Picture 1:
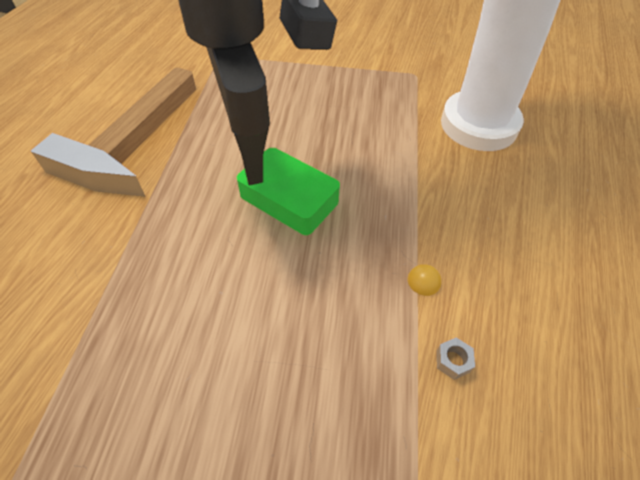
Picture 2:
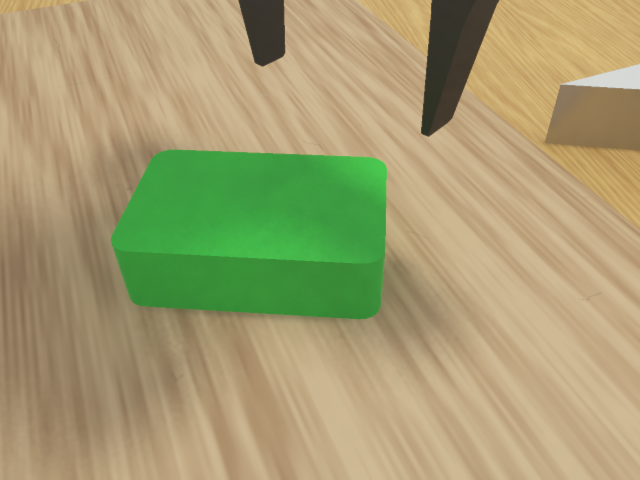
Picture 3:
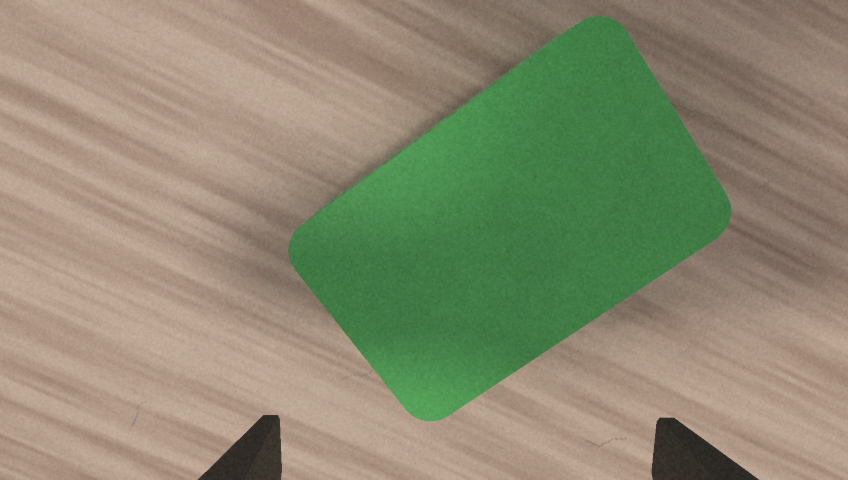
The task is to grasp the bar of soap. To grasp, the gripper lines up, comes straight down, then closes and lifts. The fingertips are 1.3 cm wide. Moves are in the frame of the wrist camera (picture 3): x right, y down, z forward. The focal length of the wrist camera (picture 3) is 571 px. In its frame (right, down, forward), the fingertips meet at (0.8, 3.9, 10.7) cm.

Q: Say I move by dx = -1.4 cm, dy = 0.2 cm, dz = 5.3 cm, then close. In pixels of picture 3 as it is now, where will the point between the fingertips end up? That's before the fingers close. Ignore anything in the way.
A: (402, 384)

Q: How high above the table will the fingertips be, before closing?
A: 0.6 cm

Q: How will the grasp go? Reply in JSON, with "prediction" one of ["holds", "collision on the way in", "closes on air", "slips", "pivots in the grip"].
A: {"prediction": "slips"}

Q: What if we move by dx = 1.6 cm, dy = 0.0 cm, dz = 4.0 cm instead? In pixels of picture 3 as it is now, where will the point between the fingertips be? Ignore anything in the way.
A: (516, 390)

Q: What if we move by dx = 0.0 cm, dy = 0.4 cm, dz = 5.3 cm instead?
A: (453, 391)

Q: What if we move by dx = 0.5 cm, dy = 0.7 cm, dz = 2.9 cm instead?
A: (481, 432)

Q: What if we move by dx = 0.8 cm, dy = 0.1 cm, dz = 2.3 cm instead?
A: (494, 414)
